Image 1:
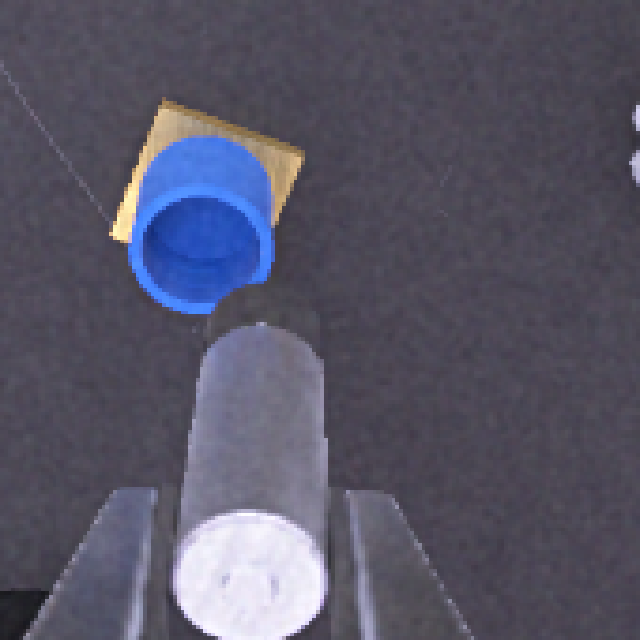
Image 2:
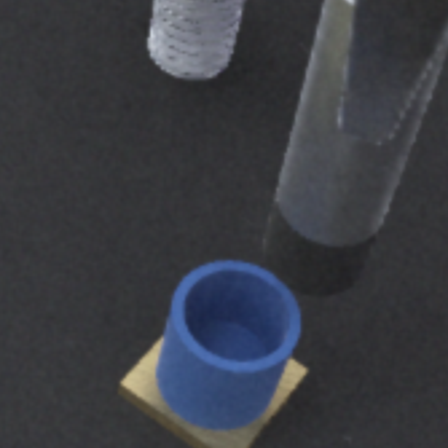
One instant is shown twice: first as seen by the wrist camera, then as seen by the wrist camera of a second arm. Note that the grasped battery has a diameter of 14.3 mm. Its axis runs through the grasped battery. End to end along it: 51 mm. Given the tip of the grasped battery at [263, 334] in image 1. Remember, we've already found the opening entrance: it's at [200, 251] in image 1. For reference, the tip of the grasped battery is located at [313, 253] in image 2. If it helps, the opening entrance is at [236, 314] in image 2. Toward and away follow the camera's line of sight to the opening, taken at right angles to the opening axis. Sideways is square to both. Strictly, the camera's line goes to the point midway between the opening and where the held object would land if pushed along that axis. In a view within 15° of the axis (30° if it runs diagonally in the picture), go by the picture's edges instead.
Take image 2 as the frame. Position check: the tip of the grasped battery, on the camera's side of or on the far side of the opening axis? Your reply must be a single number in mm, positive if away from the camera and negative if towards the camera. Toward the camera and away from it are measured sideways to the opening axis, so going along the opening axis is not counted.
8.5
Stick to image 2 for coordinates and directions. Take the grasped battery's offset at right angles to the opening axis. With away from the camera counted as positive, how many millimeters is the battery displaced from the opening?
8.5 mm
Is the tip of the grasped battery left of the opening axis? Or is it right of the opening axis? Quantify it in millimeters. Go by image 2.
7.0 mm right
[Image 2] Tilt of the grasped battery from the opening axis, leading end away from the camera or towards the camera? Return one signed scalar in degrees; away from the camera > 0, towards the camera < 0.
2
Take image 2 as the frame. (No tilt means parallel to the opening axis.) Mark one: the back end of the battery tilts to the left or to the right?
left
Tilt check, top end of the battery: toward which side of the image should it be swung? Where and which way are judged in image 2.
Right
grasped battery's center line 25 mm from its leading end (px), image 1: [257, 439]
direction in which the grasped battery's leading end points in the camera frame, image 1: [0.04, -0.36, 0.93]
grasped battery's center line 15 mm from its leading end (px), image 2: [336, 185]
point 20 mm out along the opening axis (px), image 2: [266, 226]
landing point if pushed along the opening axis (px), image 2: [301, 285]
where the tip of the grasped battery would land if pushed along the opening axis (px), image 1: [263, 305]
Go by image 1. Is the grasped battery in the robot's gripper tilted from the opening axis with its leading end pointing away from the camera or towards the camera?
away
